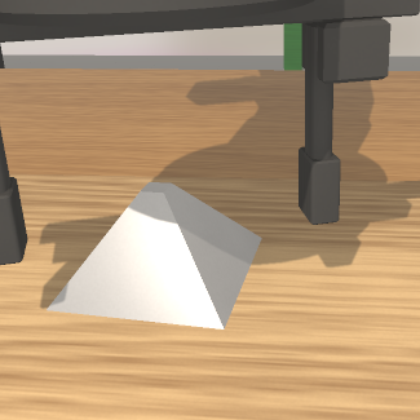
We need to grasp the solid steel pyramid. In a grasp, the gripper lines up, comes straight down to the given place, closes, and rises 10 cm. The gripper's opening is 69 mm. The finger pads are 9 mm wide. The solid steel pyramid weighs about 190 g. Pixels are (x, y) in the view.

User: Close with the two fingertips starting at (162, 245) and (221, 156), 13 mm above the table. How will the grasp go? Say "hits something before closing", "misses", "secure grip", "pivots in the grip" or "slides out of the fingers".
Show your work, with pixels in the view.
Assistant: Way in: a finger hits the solid steel pyramid at (177, 225).
Answer: hits something before closing
